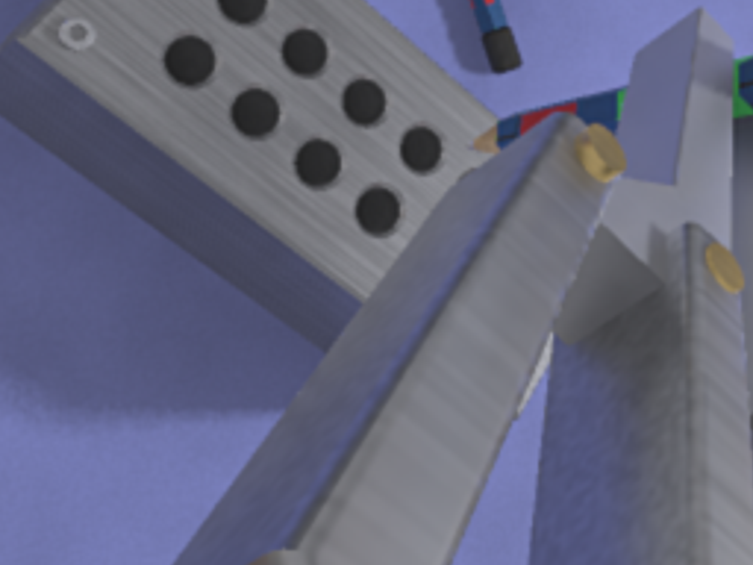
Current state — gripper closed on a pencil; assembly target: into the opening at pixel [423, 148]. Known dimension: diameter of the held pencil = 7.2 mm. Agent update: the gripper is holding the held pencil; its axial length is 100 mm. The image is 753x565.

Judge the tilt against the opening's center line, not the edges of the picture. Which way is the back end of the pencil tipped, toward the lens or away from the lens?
Away from the lens
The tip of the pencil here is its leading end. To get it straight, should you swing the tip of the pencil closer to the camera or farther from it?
farther
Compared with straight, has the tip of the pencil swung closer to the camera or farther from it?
closer
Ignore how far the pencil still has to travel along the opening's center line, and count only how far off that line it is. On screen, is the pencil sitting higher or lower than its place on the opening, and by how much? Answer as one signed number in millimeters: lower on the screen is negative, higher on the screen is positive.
-1.4 mm
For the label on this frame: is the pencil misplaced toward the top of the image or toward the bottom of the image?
Bottom
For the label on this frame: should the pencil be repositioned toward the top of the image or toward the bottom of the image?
Top
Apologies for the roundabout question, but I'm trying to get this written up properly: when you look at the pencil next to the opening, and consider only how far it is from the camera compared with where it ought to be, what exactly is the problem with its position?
It's too close to the camera
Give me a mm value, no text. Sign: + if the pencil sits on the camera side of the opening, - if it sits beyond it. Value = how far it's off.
6.0
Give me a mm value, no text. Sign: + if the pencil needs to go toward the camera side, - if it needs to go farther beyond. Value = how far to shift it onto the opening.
-6.0
